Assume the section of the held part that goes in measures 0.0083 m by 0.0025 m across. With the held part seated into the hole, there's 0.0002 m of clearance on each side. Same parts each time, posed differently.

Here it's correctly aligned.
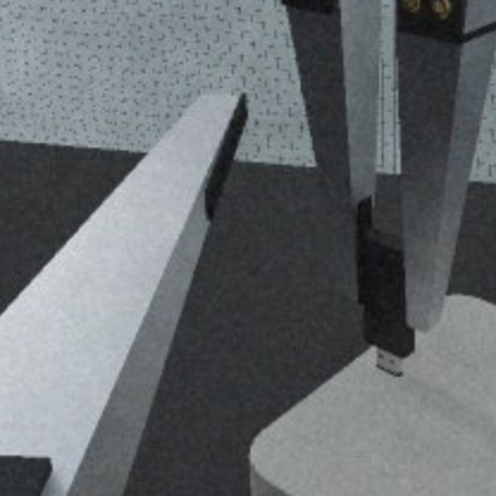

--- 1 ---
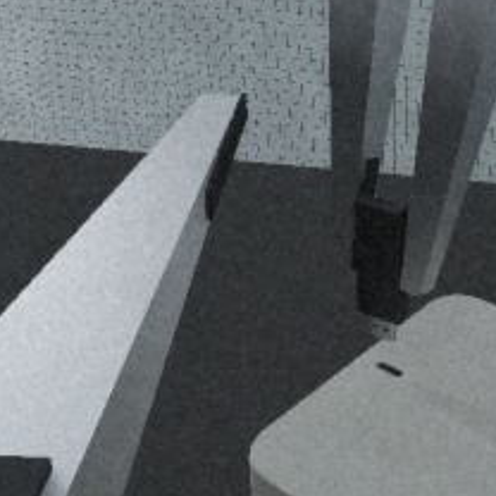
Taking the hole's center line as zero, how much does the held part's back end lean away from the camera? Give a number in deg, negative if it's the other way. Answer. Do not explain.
2.8

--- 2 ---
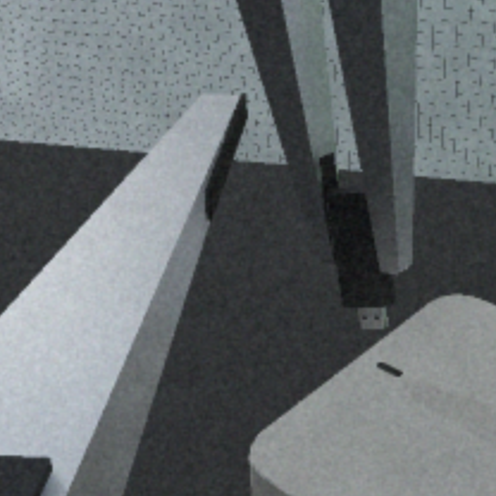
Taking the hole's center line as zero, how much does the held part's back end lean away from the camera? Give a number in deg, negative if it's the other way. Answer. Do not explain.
10.0

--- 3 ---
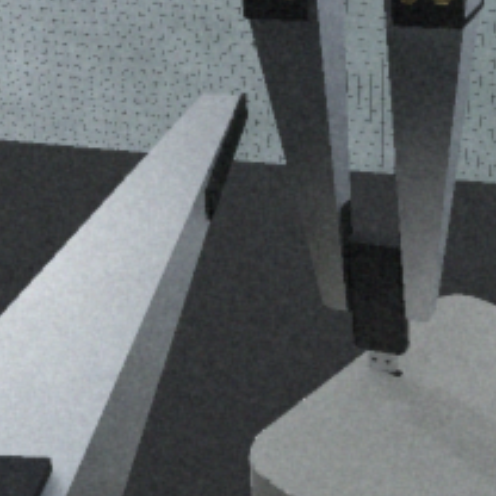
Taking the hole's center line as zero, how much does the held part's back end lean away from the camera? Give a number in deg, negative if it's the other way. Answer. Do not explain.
0.6

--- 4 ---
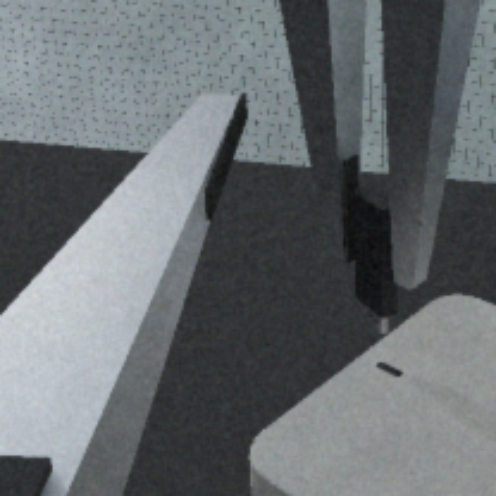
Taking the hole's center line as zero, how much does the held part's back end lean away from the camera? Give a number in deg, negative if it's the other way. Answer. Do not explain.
0.9

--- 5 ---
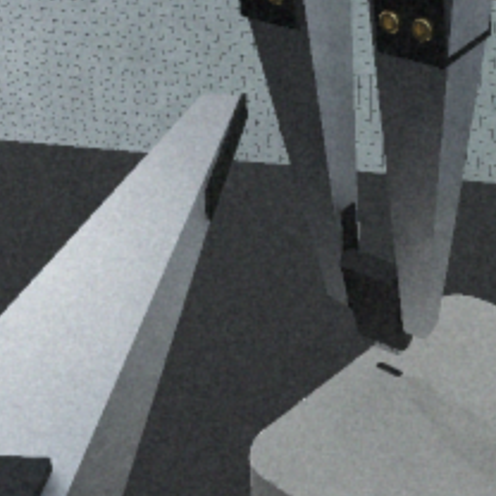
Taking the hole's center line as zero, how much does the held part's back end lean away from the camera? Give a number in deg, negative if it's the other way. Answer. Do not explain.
-24.3
